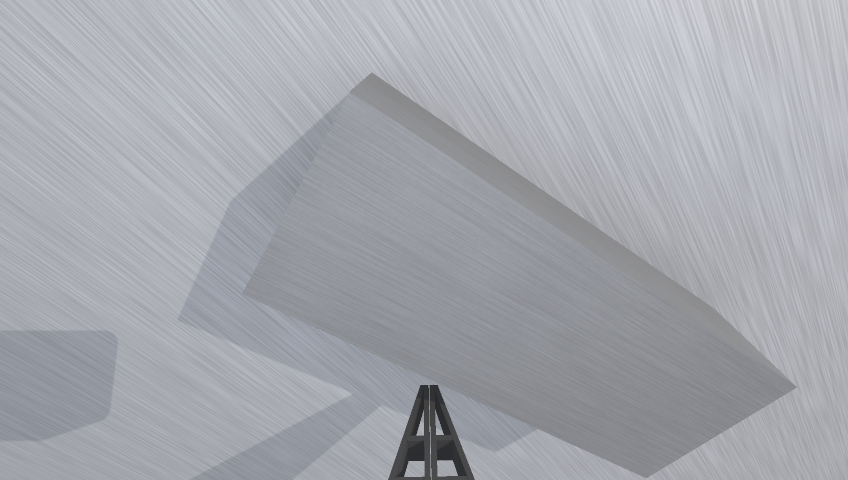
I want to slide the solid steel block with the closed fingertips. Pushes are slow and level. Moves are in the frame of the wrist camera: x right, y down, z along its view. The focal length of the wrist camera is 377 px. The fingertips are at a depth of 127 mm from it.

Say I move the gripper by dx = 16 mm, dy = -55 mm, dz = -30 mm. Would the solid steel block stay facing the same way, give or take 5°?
No.
